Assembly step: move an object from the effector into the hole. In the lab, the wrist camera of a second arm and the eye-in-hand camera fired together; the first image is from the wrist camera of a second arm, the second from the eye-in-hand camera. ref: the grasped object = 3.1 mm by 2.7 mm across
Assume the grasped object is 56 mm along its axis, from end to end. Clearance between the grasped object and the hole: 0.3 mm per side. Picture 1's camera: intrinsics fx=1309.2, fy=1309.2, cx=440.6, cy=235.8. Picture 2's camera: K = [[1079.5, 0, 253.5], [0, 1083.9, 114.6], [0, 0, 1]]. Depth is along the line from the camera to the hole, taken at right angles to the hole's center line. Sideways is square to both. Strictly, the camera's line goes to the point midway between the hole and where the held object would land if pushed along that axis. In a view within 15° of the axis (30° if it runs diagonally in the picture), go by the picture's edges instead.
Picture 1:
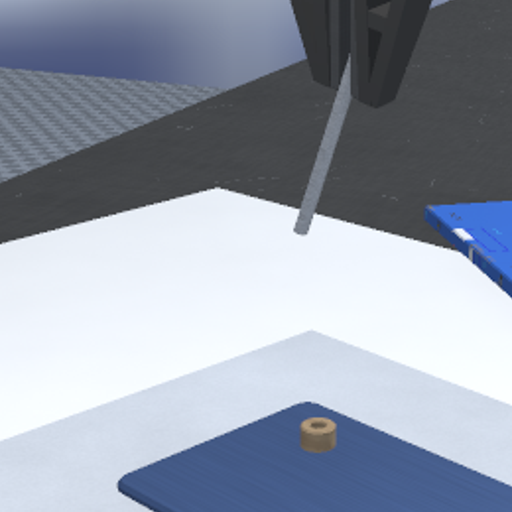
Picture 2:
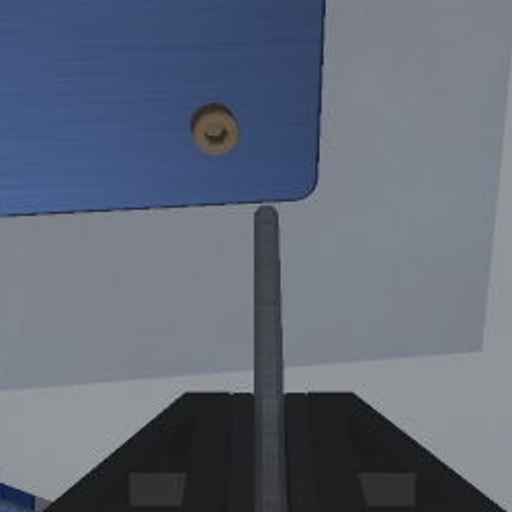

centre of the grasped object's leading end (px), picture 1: (300, 233)
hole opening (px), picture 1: (317, 424)
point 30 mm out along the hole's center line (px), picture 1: (318, 291)
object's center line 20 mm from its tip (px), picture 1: (330, 139)
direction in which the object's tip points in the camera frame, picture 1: [-0.32, 0.92, 0.21]
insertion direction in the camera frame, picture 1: [-0.03, 0.95, 0.30]
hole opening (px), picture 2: (216, 134)
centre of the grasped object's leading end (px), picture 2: (266, 212)
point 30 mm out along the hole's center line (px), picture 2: (248, 208)
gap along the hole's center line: 44 mm
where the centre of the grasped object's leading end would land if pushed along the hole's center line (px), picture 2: (215, 102)
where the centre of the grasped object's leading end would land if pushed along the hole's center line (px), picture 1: (299, 433)

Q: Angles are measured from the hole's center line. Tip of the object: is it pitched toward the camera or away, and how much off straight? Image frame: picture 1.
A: Toward, 3°

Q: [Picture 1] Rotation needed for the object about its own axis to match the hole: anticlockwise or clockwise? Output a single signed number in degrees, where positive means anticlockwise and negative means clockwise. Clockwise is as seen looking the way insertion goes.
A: -2

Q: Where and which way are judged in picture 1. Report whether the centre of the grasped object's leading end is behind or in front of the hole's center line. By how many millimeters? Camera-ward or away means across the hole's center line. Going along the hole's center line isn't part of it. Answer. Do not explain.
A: 4 mm in front

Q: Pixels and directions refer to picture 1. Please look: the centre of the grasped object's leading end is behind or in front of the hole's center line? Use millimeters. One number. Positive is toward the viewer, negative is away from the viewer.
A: 4

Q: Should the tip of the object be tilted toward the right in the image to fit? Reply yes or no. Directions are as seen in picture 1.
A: yes

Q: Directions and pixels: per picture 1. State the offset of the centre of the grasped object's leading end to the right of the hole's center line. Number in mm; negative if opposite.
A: -4

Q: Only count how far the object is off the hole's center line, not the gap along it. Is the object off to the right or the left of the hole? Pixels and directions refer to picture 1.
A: It's off to the left.

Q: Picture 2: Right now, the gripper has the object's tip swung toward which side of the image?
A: Right

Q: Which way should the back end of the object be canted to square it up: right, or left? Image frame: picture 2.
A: It should be canted right.
